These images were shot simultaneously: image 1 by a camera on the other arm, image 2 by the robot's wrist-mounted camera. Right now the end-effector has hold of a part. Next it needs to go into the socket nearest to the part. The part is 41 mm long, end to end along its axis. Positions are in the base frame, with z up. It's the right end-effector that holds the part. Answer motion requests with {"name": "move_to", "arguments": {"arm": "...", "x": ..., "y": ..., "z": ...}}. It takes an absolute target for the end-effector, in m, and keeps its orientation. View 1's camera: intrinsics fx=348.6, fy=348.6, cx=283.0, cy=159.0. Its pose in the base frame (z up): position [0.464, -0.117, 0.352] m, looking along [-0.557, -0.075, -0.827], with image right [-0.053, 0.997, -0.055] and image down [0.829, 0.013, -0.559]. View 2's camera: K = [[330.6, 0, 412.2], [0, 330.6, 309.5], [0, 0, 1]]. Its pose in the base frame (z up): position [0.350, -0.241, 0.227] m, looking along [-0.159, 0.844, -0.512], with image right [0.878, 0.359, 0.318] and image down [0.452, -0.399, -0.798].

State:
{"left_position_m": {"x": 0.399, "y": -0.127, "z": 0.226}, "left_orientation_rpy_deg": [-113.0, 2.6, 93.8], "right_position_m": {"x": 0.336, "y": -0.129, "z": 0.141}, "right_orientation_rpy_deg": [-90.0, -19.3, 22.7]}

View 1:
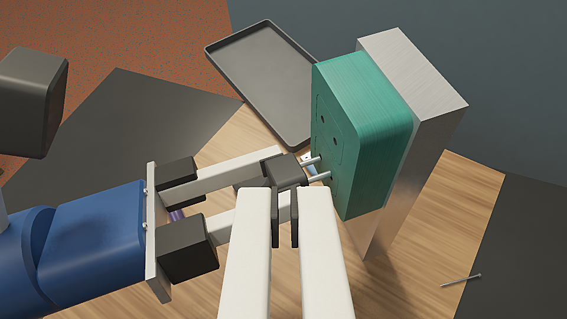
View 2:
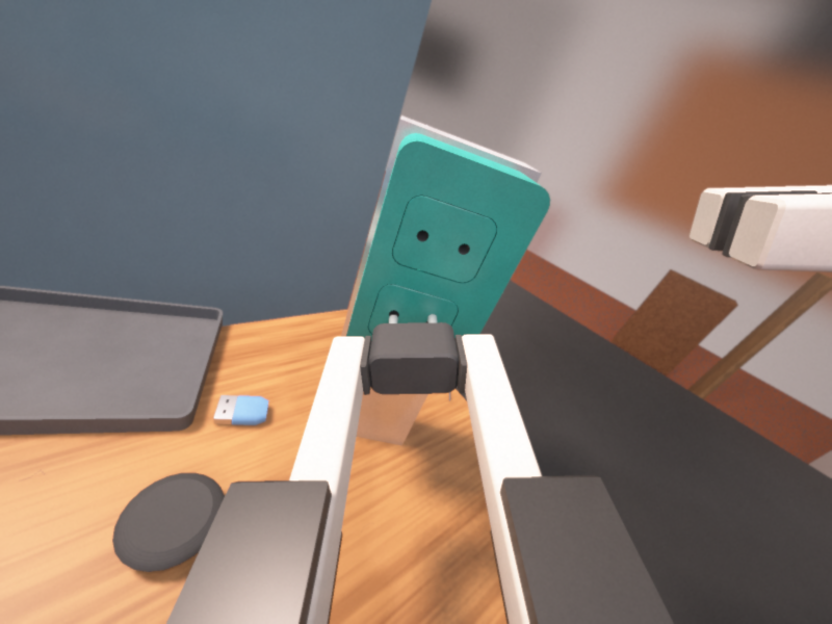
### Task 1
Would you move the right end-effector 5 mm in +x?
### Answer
{"name": "move_to", "arguments": {"arm": "right", "x": 0.341, "y": -0.129, "z": 0.141}}
